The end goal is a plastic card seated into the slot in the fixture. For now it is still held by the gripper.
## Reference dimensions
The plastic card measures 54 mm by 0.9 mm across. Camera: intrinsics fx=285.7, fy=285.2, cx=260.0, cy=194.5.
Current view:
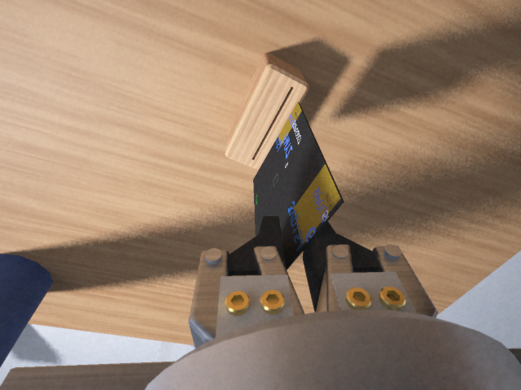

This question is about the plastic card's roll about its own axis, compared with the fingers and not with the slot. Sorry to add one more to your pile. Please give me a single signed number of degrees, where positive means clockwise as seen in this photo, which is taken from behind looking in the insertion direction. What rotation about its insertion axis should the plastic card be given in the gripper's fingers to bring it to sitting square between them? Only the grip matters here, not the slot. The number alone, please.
-26
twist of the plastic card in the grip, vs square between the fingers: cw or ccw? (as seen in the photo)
cw
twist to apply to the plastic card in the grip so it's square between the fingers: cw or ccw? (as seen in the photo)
ccw
